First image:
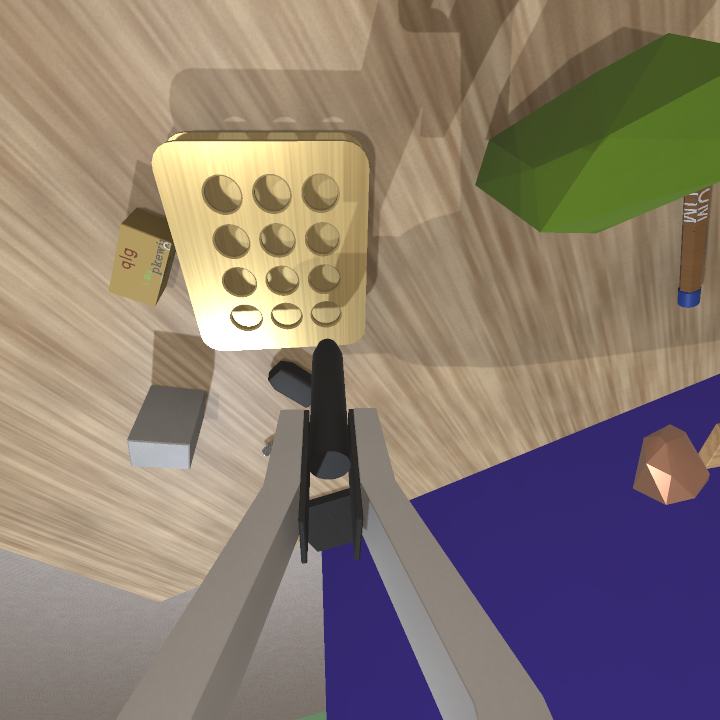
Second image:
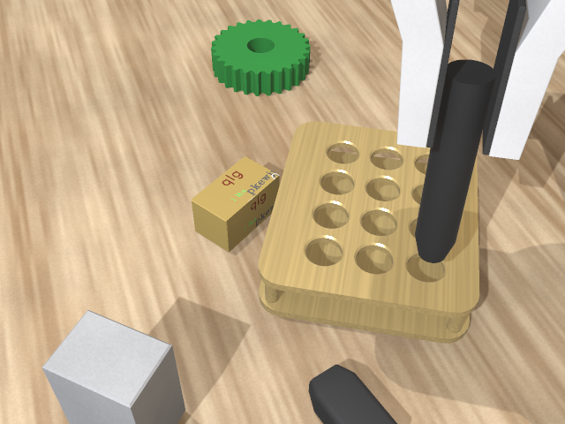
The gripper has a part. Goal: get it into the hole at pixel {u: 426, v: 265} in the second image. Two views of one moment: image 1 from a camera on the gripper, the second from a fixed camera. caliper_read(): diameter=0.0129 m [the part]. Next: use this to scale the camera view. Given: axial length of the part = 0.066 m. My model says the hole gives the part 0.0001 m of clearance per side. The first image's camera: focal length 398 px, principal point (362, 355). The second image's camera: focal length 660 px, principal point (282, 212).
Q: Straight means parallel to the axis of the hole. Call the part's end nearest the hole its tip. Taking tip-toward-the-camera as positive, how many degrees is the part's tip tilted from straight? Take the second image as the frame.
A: 4 degrees
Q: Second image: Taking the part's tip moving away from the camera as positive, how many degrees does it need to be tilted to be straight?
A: 4°
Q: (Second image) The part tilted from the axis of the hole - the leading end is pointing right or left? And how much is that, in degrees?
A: 2° right
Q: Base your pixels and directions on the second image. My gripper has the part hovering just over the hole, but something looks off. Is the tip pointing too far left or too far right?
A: Too far right.
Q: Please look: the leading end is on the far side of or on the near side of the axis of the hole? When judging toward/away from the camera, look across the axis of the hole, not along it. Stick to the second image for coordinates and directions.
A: near side
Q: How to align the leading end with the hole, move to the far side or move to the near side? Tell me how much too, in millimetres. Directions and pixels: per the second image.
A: 7.2 mm to the far side
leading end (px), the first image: (327, 347)
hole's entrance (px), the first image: (326, 314)
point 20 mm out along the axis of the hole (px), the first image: (328, 340)
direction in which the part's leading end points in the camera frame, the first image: [-0.08, -0.56, 0.82]
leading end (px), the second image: (431, 253)
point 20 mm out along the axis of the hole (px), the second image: (436, 227)
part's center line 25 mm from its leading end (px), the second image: (444, 194)
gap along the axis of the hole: 15.1 mm
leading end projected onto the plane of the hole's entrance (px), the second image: (424, 281)
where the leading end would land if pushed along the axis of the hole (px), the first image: (326, 327)
